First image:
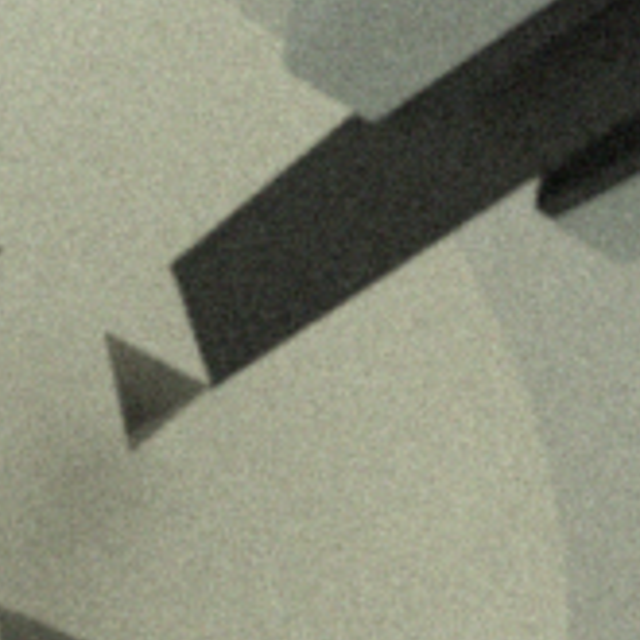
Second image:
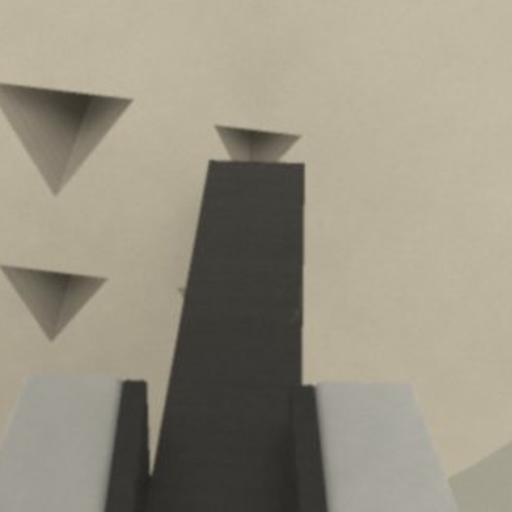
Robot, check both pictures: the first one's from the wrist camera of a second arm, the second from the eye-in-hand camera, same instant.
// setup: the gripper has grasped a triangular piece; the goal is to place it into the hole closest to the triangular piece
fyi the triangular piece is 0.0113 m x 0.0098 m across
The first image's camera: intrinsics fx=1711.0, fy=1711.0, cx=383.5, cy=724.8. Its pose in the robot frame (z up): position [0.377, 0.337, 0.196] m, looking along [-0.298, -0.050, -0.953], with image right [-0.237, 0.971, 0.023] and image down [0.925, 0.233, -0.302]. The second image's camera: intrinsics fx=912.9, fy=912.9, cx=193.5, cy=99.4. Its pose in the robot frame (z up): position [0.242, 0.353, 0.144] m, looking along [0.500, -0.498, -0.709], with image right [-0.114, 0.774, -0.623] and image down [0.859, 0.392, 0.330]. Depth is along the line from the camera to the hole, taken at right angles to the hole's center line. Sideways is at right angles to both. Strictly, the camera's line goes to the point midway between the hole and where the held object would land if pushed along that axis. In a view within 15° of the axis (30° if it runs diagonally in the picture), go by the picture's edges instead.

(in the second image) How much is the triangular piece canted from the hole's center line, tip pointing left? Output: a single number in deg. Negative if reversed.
-2

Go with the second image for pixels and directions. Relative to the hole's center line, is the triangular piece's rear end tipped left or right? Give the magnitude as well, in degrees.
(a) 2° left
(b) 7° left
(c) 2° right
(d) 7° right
a

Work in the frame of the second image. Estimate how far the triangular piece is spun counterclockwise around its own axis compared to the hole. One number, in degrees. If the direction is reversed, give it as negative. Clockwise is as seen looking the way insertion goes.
8

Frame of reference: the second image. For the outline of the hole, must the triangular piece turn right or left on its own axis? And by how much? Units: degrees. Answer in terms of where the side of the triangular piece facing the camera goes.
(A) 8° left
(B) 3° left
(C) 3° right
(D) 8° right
D

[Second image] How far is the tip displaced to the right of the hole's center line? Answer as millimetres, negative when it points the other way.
0.4

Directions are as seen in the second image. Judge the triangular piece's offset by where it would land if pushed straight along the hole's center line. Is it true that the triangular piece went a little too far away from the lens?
No
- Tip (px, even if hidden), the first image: x=219, y=323
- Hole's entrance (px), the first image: x=148, y=390
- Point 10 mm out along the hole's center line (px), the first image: x=202, y=357
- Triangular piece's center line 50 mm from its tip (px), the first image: x=587, y=58
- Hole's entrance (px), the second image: x=254, y=151
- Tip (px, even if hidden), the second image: x=256, y=181
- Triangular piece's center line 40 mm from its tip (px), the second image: x=231, y=455
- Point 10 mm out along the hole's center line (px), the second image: x=253, y=195
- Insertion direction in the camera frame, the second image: [0.07, -0.48, 0.87]
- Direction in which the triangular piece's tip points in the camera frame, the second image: [0.11, -0.48, 0.87]
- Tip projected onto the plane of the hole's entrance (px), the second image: x=258, y=132
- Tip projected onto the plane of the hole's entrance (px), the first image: x=157, y=362

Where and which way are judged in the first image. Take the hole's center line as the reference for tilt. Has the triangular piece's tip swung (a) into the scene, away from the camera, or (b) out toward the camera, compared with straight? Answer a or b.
a

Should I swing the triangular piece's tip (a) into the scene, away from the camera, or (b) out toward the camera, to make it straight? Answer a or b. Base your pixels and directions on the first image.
b

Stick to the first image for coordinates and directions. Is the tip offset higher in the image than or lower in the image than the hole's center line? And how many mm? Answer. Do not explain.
Higher, 1.7 mm

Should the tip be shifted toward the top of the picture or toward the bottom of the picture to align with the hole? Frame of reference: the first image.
Down
